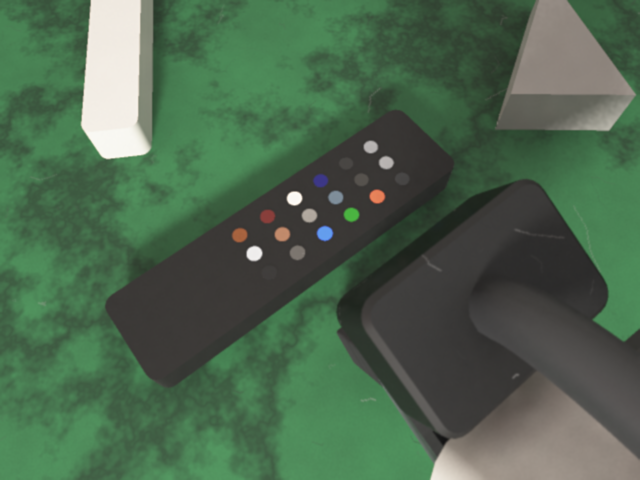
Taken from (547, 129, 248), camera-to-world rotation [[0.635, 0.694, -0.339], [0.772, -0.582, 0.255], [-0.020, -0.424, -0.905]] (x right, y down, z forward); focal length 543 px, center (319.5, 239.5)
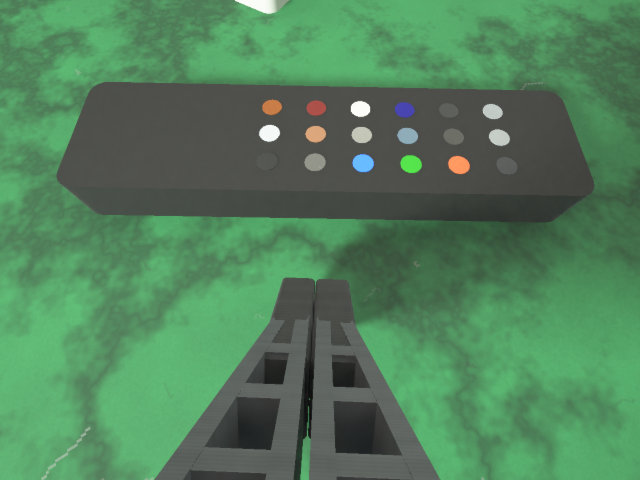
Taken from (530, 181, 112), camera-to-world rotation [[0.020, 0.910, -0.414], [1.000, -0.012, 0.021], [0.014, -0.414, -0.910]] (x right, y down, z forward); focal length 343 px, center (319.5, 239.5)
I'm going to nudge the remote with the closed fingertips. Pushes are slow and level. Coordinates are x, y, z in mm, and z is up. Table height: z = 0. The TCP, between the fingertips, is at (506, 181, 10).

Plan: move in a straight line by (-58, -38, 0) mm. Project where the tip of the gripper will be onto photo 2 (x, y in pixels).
(209, 154)

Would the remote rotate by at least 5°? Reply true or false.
true

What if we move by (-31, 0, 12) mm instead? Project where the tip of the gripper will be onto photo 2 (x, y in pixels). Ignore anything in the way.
(313, 199)

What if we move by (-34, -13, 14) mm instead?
(271, 185)

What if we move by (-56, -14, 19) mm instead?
(268, 118)
